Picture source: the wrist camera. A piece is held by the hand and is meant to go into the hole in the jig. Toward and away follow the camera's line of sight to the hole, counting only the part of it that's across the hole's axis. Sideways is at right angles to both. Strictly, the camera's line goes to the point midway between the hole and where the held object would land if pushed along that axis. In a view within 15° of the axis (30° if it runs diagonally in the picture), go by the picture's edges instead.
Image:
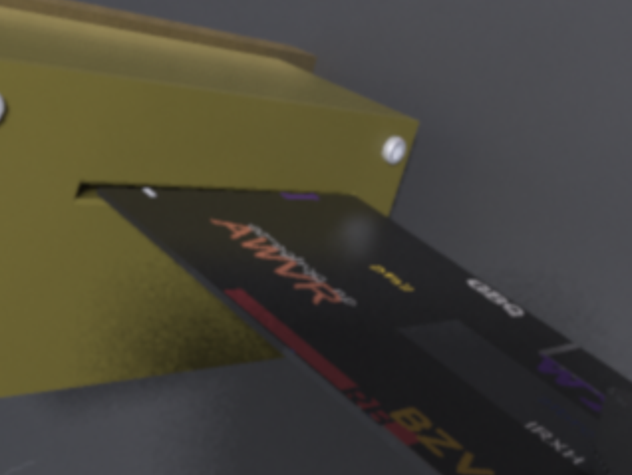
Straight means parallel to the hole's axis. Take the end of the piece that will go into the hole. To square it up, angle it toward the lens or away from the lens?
Away from the lens
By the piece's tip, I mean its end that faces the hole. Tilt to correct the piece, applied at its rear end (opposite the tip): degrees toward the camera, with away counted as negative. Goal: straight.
4°
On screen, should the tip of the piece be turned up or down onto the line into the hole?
down
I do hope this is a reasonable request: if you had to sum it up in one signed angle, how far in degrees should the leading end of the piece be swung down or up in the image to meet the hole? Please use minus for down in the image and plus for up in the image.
-5°
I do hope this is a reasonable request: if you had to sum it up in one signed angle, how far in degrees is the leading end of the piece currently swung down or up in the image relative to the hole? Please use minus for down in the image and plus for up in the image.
+5°
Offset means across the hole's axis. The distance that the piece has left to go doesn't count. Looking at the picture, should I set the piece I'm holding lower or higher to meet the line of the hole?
lower
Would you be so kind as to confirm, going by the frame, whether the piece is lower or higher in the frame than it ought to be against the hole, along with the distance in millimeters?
Higher, 1.2 mm
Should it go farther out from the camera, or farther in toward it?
Farther out from the camera, 1.2 mm.
